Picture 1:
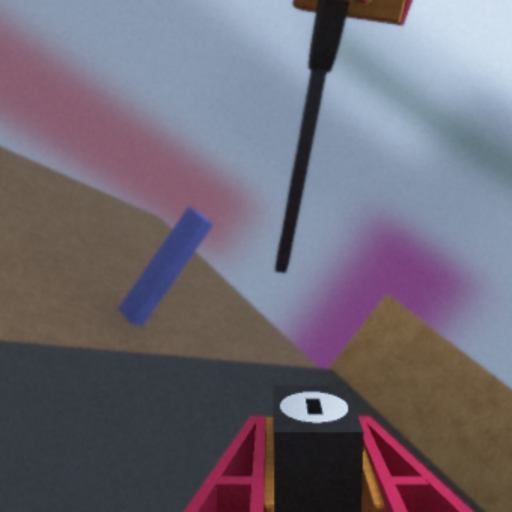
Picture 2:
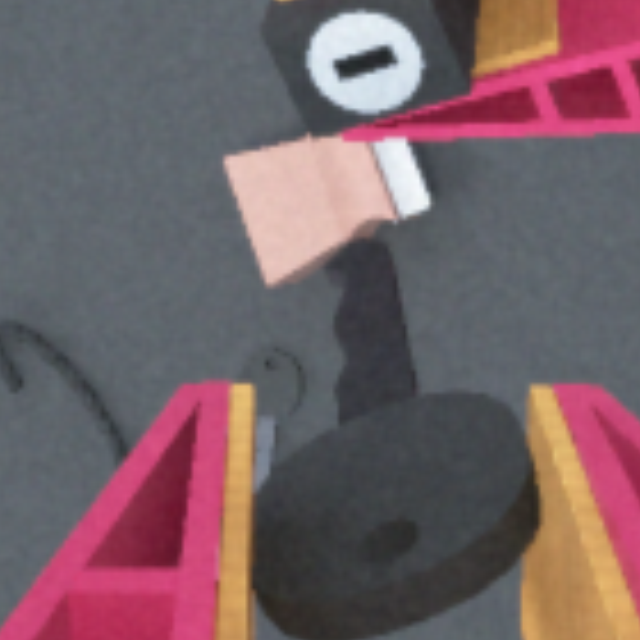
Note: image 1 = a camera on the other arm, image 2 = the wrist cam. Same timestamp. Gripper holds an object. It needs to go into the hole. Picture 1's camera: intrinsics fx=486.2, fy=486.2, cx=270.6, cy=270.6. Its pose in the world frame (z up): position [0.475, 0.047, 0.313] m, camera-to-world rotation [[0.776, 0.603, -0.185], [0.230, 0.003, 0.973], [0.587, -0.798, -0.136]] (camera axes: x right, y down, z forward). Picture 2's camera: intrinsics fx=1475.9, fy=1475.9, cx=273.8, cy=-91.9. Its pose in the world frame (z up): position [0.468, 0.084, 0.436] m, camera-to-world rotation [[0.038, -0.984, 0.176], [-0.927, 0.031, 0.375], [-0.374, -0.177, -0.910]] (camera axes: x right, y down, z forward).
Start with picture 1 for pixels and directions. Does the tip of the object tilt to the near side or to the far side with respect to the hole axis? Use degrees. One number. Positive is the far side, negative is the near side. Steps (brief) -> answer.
If it were straight, the object would be seen about 80° from end-on
It's seen about 66° from end-on
Its back end leans 80 - 66 = 14° to the near side, so its tip points to the far side
Answer: +14
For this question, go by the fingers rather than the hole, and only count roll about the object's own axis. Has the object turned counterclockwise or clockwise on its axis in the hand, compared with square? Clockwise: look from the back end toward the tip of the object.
Counterclockwise
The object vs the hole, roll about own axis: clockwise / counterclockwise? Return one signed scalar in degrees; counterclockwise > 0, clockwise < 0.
0
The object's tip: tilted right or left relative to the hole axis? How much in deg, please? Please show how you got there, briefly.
Tip at (280, 270)
30 mm back along its center line: (315, 88)
If it were straight, that would be at (280, 88)
The difference has a component of 34.4 px right
At about 6.45 px/mm, that's 34.4 / 6.45 = 5.3 mm
Its back end leans asin(5.3 / 30) = 10° that way, so its tip points left
Answer: Left, 10°
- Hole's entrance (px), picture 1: (313, 406)
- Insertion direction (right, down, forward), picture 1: [0.00, 0.99, 0.17]
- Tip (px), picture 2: (356, 250)
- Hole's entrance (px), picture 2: (365, 62)
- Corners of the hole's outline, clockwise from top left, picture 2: (330, 61), (390, 42), (399, 64), (340, 81)
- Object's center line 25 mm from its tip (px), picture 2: (373, 379)
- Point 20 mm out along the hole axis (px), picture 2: (341, 167)
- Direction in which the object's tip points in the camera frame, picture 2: [0.00, -0.17, 0.99]
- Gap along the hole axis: 24.9 mm
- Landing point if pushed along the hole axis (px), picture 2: (383, 110)
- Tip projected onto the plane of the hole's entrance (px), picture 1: (279, 405)
